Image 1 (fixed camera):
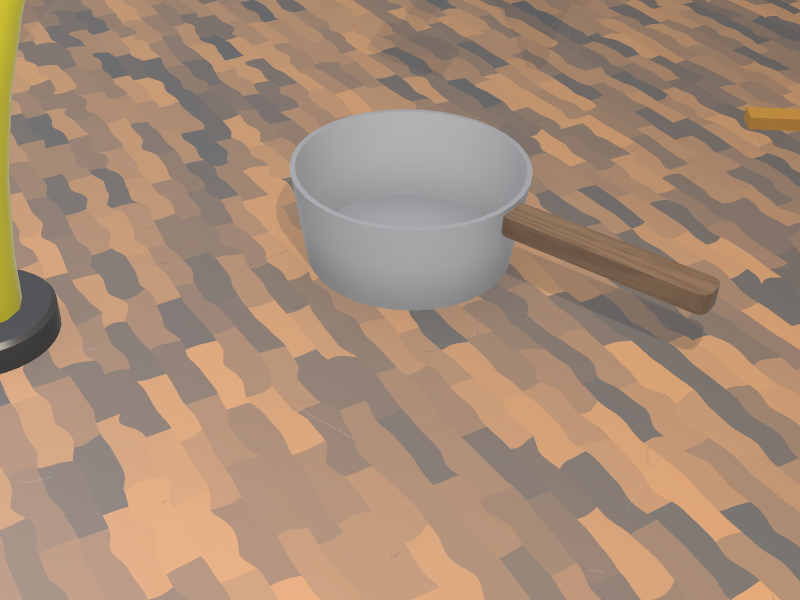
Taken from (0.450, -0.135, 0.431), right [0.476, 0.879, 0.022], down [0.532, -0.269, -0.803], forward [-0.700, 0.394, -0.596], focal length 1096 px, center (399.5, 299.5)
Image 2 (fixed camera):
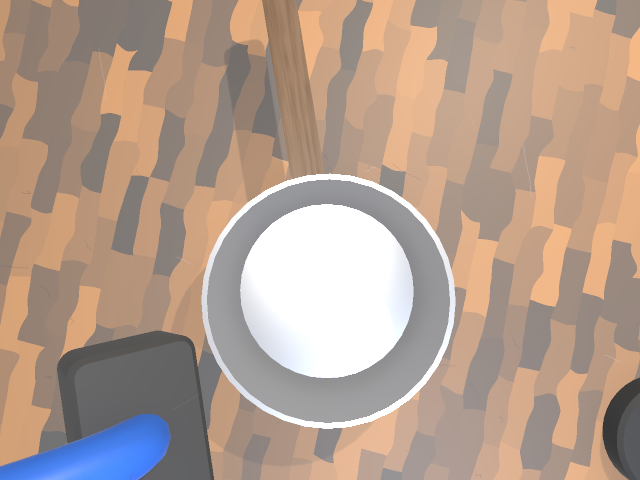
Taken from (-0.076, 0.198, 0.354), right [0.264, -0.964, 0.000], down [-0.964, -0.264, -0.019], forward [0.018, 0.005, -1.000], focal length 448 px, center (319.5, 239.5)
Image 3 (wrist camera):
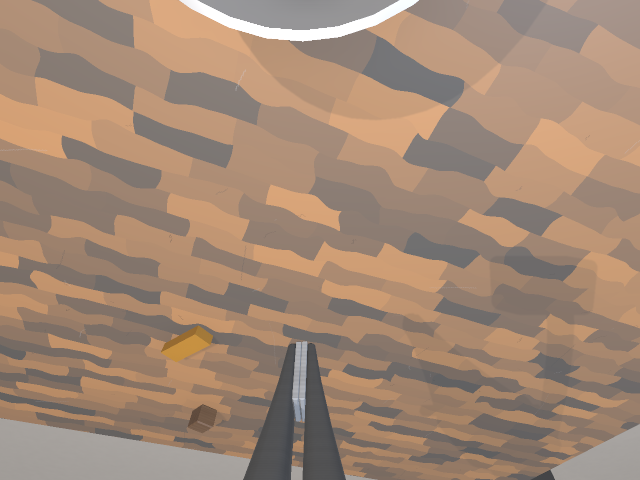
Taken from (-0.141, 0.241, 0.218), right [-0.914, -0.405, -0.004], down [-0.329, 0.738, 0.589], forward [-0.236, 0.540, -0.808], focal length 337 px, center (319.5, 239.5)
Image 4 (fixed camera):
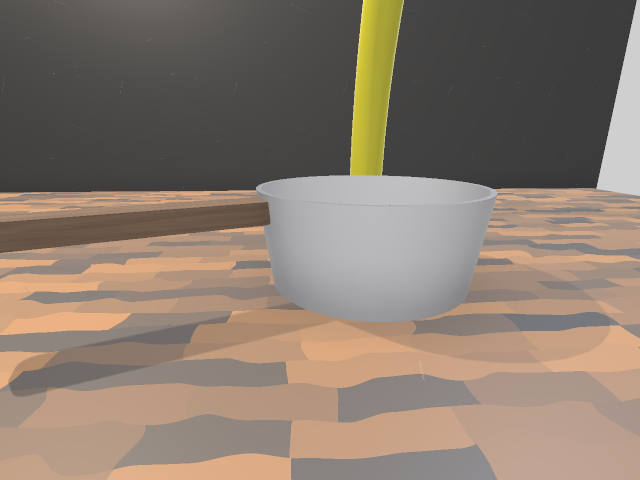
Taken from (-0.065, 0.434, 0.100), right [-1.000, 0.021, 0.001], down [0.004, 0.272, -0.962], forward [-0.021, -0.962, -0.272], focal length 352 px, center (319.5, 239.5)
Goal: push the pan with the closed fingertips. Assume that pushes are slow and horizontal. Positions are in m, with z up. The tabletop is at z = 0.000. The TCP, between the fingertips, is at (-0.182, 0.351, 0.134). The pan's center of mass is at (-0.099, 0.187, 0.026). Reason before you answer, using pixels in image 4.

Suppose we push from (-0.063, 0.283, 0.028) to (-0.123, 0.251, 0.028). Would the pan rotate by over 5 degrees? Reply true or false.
Center of mass: (360, 245)
Path: (309, 298) to (418, 273)
Looking along the push, its line passes 0.068 m right of the center of mass.
Pushing on the right turns it counterclockwise.
Answer: true
